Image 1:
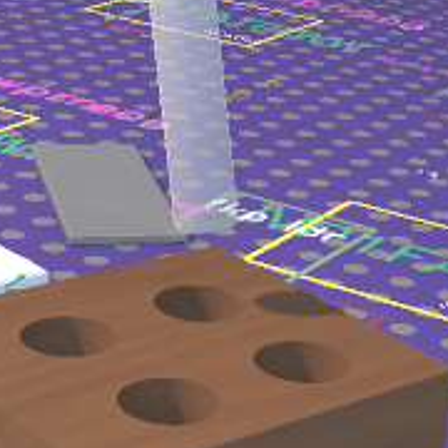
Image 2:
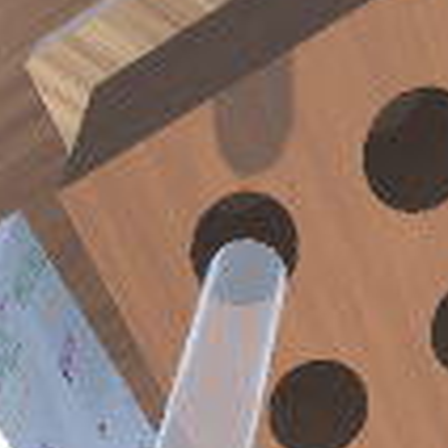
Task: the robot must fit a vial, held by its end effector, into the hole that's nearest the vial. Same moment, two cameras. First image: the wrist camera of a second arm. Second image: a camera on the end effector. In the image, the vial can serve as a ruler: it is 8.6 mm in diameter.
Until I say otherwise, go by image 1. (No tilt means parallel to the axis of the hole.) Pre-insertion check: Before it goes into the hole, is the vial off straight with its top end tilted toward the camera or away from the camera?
Its top end is tilted 6° away from the camera.
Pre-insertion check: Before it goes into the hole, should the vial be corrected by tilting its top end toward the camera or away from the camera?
Its top end should be tilted 6° toward the camera.
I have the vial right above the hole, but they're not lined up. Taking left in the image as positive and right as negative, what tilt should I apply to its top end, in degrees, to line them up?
-10°
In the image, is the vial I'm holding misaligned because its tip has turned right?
Yes
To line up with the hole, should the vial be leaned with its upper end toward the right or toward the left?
Its upper end should be leaned toward the right.
